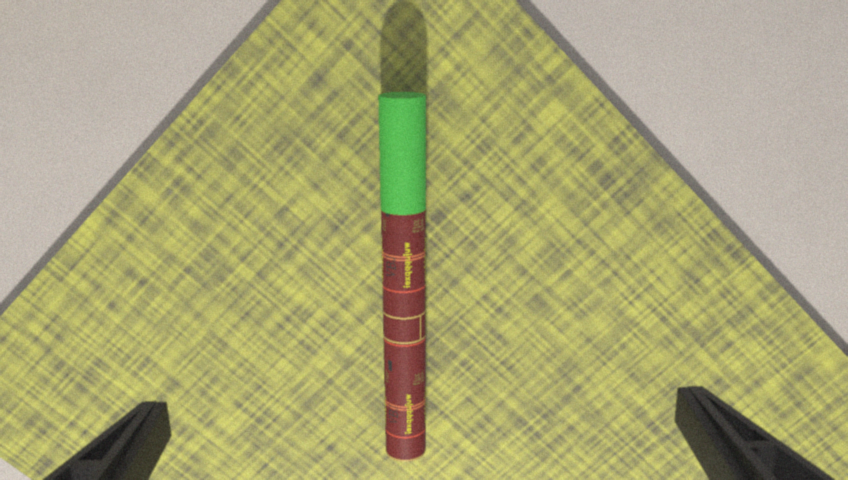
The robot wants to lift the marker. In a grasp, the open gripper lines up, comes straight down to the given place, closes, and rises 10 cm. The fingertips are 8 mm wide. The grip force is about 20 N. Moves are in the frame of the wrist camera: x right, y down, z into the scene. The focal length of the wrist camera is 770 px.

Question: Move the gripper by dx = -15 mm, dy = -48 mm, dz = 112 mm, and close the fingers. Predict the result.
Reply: It's held firmly, and lifts cleanly.

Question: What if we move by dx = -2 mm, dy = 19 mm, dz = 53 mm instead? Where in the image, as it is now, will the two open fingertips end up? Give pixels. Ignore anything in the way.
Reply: [225, 441] and [606, 430]

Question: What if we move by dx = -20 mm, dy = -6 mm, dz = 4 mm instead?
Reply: [83, 386] and [575, 373]

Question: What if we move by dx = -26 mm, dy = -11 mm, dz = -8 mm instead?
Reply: [27, 370] and [559, 355]
